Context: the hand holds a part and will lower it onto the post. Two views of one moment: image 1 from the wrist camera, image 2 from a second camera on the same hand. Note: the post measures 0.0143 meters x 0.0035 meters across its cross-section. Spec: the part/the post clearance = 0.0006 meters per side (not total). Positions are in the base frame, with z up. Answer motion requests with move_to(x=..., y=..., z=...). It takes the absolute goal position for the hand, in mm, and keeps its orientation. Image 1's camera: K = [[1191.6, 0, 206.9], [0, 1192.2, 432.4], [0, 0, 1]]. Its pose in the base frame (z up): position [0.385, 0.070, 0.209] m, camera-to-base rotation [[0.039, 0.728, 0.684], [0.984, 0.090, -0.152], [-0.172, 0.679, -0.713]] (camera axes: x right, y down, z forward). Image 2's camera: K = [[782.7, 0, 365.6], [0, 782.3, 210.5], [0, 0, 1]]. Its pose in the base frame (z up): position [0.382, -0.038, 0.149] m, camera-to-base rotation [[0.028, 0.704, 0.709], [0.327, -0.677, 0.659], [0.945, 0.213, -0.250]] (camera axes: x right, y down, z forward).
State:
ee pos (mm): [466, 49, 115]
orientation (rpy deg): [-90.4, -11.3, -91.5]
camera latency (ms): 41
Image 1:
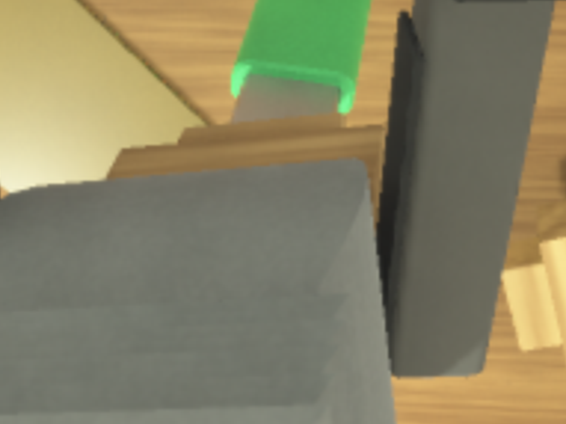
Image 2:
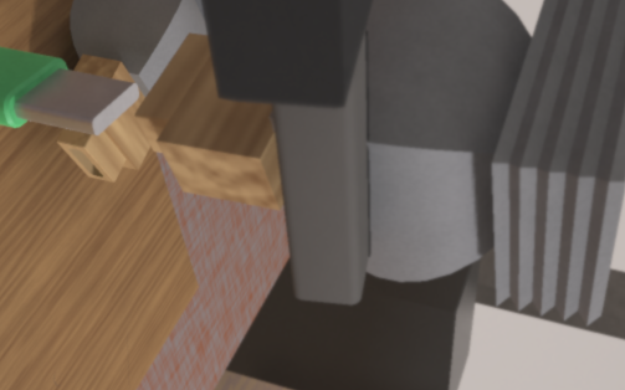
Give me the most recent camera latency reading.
41 ms
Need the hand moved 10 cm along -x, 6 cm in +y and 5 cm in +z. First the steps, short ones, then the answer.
Now at [466, 49, 115]
Move by [-100, 60, 50]
x: 466 - 100 = 366
y: 49 + 60 = 109
z: 115 + 50 = 165
=> move_to(x=366, y=109, z=165)
